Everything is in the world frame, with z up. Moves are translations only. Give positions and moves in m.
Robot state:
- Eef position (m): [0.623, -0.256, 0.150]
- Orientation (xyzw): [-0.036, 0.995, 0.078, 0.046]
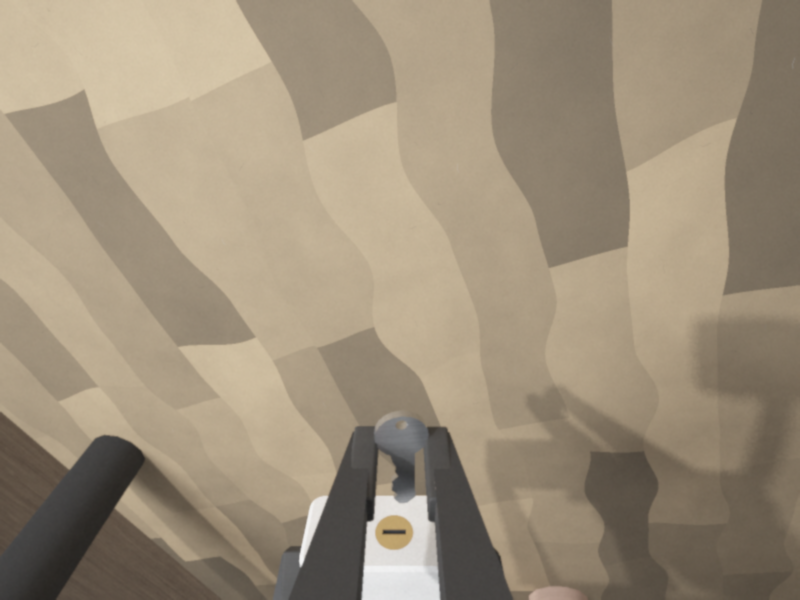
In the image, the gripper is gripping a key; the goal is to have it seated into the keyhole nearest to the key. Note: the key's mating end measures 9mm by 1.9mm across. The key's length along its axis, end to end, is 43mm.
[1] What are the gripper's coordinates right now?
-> [0.623, -0.256, 0.150]
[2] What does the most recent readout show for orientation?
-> [-0.036, 0.995, 0.078, 0.046]
